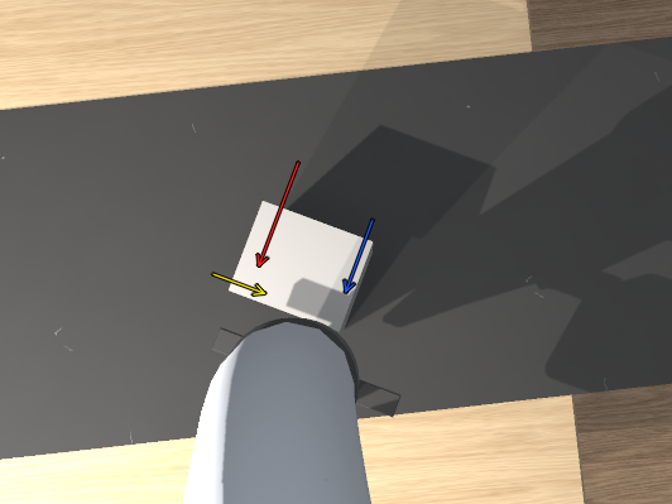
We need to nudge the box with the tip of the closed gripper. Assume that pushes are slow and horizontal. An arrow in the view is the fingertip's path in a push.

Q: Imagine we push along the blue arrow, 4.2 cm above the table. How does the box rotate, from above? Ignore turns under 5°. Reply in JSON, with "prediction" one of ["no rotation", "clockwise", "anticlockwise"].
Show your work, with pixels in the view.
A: The push goes from (372, 219) to (345, 291).
In the view, it goes mostly down.
The center of mass is at (306, 269).
The push's line passes right of the center of mass.
Pushing down, right of the center of mass, turns it clockwise.
Answer: {"prediction": "clockwise"}
